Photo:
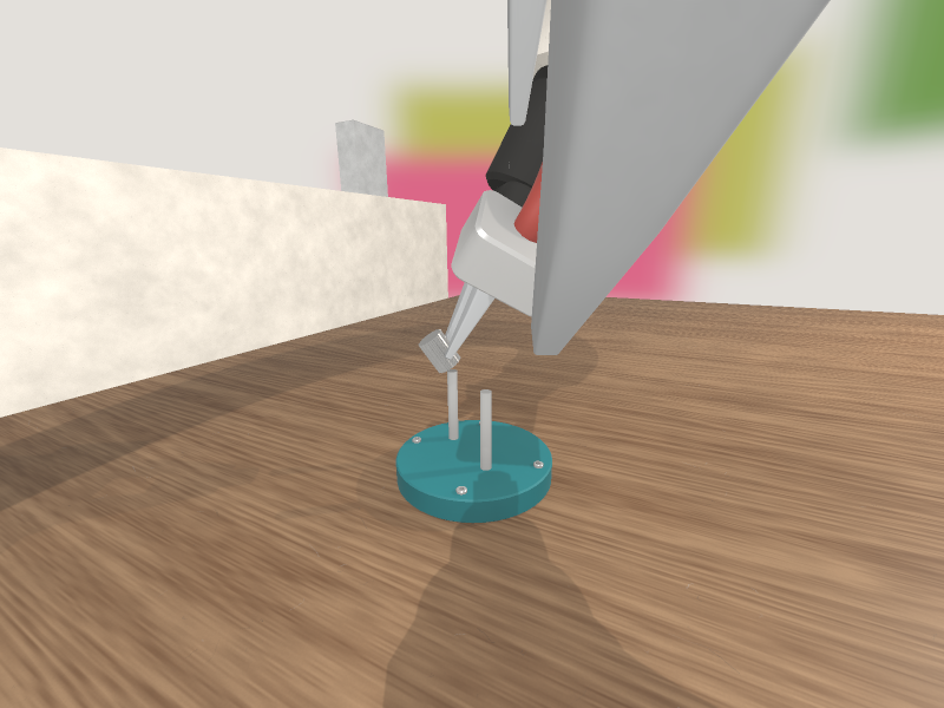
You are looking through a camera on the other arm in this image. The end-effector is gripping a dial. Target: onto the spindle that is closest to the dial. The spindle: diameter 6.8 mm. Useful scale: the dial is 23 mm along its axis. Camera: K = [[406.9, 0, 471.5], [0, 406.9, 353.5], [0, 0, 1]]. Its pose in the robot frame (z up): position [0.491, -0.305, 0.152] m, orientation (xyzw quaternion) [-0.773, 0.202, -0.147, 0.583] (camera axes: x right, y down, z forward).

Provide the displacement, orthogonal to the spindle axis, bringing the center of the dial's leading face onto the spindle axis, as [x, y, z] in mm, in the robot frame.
[2.3, 1.0, 0.0]
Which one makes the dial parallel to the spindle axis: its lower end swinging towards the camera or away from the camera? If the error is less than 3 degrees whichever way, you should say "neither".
towards
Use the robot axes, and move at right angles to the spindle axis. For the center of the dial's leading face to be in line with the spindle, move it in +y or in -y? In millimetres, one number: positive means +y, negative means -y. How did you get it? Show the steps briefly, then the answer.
Move right ≈ 1.6 mm, along [0.90, -0.43, 0.00]
Move away from the camera ≈ 1.9 mm, along [0.43, 0.90, 0.00]
y: 1.6 × -0.43 + 1.9 × 0.9 = 1.0 mm
So: 1.0
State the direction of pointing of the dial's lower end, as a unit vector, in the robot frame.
[0.52, -0.16, -0.84]
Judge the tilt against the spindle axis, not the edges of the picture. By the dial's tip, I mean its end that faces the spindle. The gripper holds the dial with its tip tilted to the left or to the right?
The tip is tilted to the right.
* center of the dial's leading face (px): (449,364)
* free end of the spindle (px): (452,370)
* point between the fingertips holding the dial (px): (445,353)
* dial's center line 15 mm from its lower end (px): (436,347)
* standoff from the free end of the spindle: 5.0 mm
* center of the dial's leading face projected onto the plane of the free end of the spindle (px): (449,371)
